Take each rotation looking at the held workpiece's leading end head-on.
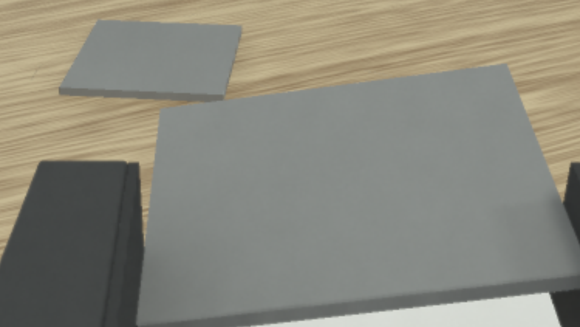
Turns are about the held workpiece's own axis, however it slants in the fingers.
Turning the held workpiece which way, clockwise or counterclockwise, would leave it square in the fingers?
counterclockwise
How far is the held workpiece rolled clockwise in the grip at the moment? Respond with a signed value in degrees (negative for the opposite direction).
9
